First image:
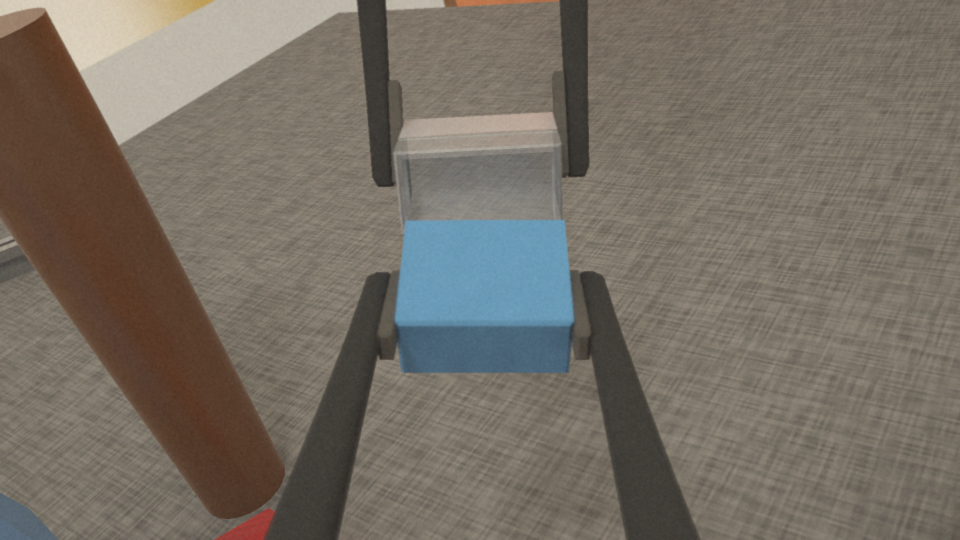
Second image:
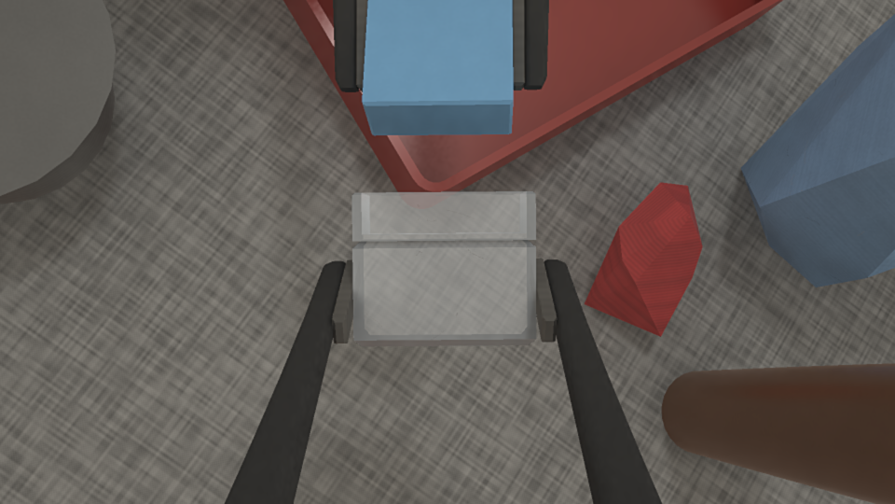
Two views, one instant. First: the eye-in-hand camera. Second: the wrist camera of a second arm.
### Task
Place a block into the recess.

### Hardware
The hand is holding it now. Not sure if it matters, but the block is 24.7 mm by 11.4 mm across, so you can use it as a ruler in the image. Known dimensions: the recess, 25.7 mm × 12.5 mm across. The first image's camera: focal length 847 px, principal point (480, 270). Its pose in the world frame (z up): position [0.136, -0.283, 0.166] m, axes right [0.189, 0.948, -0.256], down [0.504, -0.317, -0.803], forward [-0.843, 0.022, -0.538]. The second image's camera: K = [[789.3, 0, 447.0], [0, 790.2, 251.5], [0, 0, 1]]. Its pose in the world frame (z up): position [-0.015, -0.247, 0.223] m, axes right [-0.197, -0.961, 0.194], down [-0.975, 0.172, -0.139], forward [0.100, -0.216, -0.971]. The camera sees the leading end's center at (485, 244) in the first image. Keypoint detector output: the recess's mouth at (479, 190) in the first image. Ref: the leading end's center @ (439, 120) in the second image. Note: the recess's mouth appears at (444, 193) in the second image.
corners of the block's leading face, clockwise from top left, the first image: (409, 220), (561, 220), (557, 267), (413, 267)
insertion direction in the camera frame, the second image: [0.01, 1.00, 0.03]
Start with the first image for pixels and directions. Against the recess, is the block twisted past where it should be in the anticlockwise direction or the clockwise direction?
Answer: clockwise
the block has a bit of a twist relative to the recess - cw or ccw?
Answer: cw
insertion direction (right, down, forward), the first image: [0.01, -0.40, 0.92]
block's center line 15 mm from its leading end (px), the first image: (484, 314)
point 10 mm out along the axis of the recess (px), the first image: (479, 210)
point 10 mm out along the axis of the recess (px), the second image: (443, 132)
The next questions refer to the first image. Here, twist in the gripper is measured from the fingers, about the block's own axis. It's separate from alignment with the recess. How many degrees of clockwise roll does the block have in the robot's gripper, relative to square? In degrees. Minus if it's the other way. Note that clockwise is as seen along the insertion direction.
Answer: 0.0
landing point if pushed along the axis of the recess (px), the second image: (440, 194)
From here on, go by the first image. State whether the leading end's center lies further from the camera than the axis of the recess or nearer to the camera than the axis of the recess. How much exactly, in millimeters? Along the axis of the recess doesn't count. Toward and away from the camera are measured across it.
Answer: further, 5 mm
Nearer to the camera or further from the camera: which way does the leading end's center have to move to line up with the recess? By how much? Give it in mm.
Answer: nearer, 5 mm
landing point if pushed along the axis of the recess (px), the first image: (485, 217)
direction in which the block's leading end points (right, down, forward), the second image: [-0.02, 0.94, -0.33]
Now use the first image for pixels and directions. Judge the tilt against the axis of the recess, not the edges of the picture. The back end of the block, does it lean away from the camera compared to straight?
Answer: Yes
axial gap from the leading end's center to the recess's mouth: 13 mm
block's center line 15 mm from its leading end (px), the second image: (441, 44)
